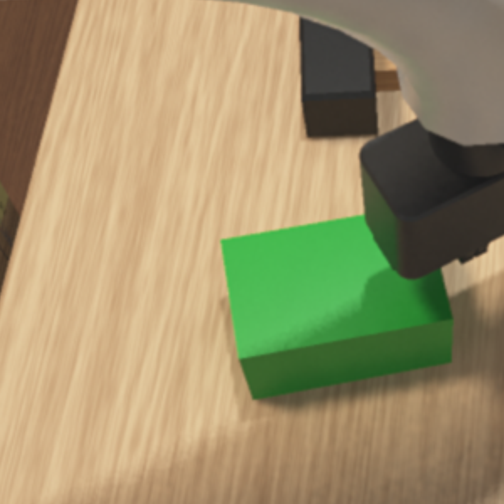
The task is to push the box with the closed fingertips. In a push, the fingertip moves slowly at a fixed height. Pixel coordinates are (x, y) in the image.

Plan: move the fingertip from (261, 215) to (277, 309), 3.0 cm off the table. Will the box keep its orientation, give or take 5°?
No
